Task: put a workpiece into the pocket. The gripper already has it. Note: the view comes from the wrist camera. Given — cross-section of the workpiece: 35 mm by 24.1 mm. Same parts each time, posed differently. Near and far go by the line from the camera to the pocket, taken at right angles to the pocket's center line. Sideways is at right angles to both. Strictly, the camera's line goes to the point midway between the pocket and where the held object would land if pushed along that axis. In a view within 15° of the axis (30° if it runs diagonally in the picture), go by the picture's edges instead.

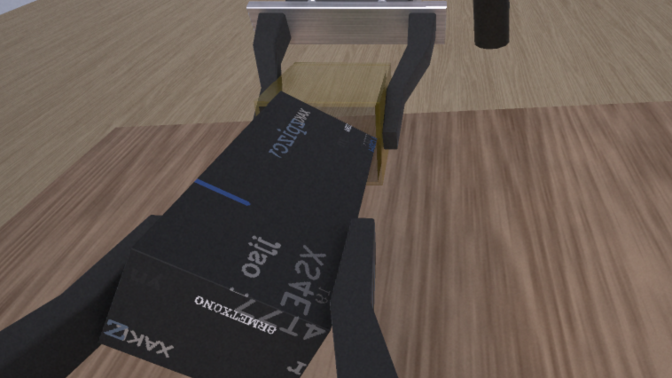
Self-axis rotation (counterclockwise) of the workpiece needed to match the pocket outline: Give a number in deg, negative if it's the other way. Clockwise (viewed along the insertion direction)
29
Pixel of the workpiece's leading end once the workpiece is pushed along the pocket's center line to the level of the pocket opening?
(321, 132)
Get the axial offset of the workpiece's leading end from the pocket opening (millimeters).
9.0

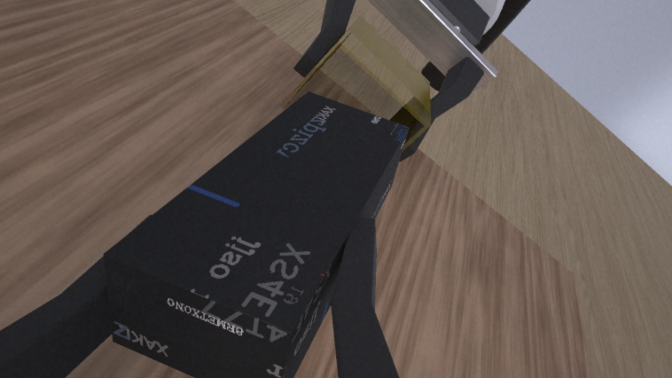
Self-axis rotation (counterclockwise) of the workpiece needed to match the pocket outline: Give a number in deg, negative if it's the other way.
-29
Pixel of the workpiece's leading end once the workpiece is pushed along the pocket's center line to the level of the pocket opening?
(357, 123)
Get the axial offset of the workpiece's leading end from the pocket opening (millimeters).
14.6

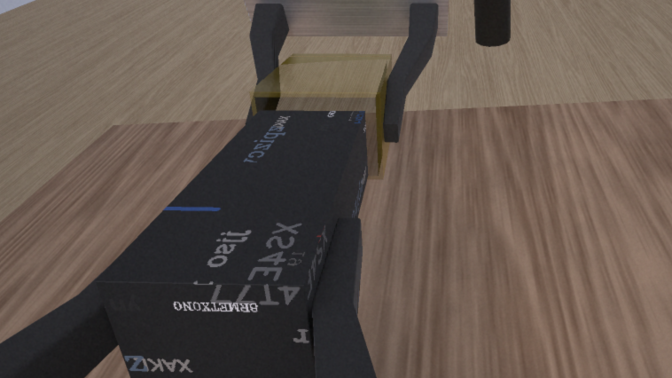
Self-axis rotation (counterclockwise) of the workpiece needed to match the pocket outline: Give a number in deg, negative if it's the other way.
0
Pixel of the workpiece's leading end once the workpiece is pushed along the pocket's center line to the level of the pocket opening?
(318, 137)
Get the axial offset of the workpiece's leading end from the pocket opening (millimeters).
4.7

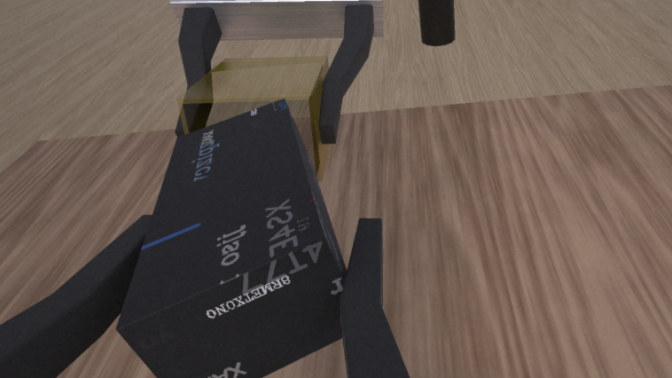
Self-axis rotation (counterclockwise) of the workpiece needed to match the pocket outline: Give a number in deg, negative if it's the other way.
-15
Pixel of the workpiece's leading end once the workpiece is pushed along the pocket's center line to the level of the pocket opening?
(251, 141)
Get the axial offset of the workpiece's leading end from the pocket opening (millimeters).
5.3
